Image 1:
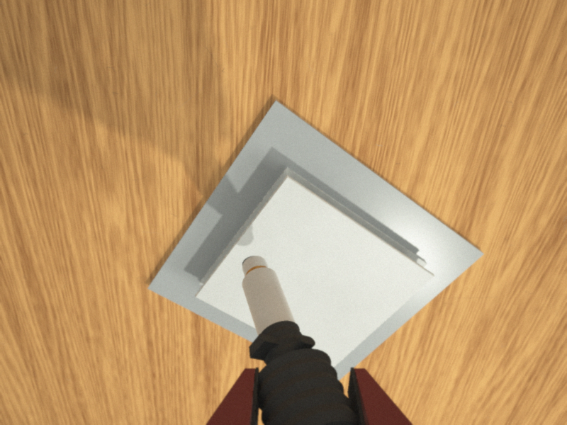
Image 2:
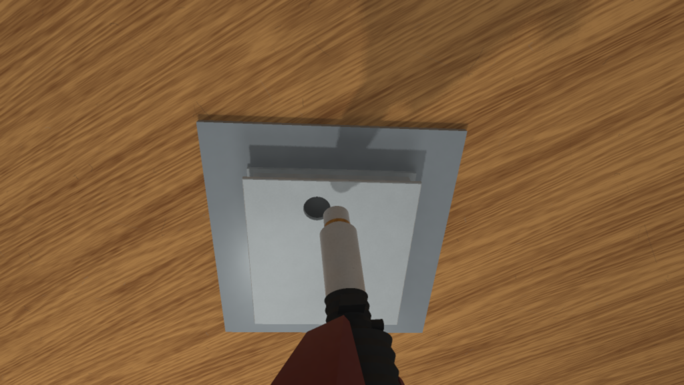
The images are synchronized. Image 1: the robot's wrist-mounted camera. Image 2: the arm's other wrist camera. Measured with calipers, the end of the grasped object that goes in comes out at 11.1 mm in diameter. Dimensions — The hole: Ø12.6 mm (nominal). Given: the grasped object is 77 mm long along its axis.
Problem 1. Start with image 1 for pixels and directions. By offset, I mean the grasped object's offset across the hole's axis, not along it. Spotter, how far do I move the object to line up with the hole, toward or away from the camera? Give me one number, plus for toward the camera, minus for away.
-9.4 mm

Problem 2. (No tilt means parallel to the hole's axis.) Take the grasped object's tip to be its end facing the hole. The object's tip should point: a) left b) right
b

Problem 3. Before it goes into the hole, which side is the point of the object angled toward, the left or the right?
It's angled toward the left.

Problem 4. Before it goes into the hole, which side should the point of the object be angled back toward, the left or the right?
It should be angled back toward the right.

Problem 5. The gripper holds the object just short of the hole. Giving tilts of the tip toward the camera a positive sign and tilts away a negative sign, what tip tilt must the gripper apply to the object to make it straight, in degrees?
-4°

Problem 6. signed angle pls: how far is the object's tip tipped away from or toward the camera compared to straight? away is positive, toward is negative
-4°

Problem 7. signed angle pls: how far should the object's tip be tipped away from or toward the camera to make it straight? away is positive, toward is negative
+4°
